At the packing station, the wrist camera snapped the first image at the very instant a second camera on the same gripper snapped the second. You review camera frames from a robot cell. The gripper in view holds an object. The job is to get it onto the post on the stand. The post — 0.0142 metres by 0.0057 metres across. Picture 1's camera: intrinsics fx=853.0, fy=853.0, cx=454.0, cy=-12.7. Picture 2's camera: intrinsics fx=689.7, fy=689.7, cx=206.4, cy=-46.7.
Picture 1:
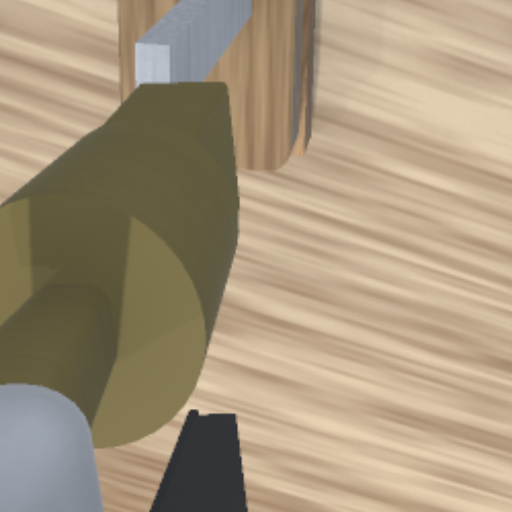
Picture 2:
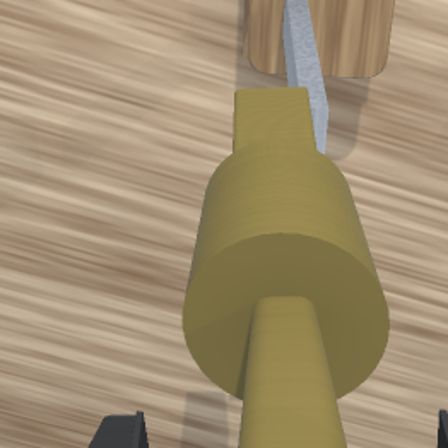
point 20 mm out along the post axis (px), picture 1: [106, 138]
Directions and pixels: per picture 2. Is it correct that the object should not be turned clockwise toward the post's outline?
No
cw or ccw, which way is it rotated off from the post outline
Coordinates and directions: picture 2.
ccw
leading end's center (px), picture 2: [273, 137]
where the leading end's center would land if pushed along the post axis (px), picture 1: [206, 123]
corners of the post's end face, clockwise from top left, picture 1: [134, 42], [170, 45], [170, 125], [136, 123]
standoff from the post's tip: 9 mm
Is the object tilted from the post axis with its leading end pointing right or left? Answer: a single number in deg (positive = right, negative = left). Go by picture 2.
0
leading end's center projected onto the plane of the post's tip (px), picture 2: [272, 110]
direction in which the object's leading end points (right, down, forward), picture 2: [0.05, -0.35, 0.93]
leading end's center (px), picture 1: [190, 148]
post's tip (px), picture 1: [153, 84]
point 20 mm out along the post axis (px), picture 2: [322, 204]
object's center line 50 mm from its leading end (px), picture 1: [44, 375]
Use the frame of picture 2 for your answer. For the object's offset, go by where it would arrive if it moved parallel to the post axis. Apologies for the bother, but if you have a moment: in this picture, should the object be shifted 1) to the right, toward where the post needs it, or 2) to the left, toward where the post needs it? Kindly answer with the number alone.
1
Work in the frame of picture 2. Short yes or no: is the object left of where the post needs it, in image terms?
Yes
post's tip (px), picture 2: [312, 137]
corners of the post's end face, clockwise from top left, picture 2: [301, 107], [328, 109], [323, 166], [296, 165]
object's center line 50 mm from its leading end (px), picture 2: [287, 376]
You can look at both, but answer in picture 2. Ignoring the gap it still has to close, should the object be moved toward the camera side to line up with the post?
No
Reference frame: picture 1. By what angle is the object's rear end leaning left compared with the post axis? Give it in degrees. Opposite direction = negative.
0
